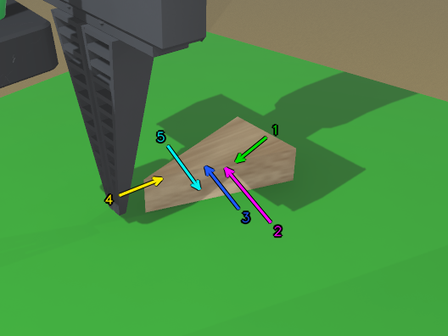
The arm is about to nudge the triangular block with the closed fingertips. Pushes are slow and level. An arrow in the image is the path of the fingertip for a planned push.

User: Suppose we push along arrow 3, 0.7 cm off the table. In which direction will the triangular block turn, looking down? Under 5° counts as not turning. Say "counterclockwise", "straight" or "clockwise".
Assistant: clockwise
